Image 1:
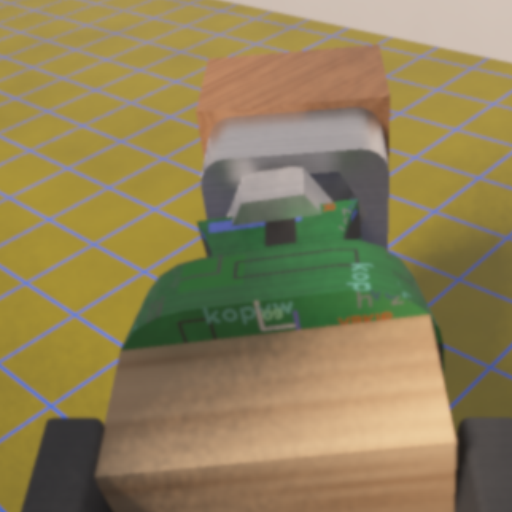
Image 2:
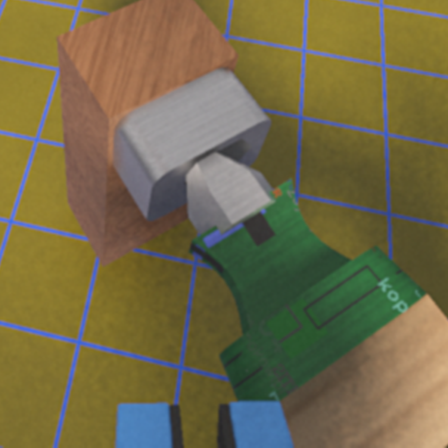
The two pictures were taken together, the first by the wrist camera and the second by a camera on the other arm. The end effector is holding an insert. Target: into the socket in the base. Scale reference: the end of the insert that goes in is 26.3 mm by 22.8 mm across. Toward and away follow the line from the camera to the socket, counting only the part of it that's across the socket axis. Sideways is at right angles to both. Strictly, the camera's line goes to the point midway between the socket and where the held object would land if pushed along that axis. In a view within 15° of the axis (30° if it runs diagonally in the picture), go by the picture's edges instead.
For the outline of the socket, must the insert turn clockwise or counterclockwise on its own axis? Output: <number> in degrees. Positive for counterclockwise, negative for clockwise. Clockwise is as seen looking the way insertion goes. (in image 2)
-4
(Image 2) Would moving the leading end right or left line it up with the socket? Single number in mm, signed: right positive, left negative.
4
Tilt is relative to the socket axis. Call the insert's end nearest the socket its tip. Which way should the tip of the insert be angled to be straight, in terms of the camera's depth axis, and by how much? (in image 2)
Away from the camera, 3°
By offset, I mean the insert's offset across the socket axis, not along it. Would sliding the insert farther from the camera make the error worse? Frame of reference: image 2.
No
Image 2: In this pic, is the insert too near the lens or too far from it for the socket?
Too near
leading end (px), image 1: [281, 190]
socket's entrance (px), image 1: [312, 217]
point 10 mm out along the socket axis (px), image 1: [313, 240]
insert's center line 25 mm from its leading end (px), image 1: [281, 254]
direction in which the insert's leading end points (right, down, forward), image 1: [0.00, -0.74, 0.67]
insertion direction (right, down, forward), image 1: [0.02, -0.71, 0.70]
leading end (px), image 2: [204, 164]
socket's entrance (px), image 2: [218, 164]
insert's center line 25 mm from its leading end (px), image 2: [253, 236]
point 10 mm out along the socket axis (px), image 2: [237, 190]
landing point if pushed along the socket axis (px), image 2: [203, 163]
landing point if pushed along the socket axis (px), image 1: [281, 189]
